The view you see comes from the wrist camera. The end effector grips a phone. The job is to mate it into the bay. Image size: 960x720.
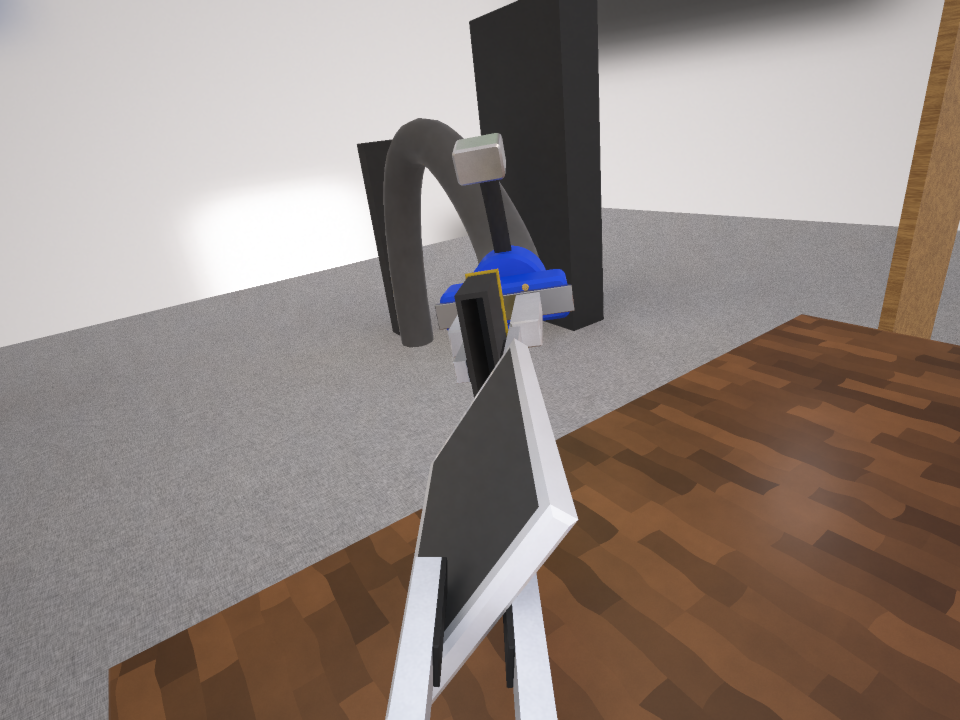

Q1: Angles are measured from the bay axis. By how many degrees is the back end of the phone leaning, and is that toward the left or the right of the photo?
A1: 5.9°, toward the right.

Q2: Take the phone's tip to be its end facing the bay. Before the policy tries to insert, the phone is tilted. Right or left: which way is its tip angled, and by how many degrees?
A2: Left, 5.9 degrees

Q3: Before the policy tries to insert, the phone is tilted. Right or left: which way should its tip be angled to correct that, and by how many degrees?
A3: Right, 5.9 degrees

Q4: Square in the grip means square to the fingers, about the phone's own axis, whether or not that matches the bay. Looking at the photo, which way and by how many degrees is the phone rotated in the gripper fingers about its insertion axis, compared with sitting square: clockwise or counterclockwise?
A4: clockwise, 30.7°

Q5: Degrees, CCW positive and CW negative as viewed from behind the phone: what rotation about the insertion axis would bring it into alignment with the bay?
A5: 41.5°

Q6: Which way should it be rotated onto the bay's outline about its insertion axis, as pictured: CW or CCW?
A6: CCW

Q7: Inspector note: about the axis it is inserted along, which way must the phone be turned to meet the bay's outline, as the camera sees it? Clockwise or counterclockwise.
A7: counterclockwise

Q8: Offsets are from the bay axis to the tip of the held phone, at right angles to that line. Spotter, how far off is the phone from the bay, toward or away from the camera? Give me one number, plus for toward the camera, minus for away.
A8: -7 mm

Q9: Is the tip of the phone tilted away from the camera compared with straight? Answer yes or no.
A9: yes
